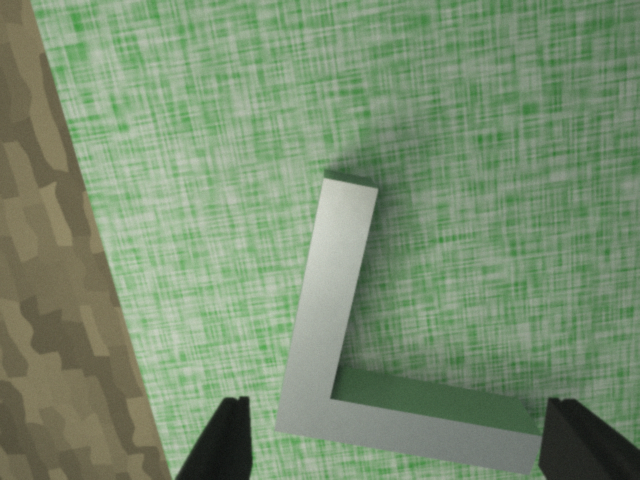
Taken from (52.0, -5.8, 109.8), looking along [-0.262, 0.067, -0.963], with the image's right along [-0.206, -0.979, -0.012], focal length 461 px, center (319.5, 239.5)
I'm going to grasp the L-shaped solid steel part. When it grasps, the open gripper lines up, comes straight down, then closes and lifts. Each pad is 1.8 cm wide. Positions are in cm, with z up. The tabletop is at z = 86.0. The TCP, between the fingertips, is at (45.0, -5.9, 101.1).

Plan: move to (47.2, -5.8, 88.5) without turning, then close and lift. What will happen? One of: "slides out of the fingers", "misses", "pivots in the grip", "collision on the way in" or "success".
pivots in the grip

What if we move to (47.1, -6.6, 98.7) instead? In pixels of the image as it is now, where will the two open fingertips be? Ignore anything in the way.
(272, 297) and (520, 297)
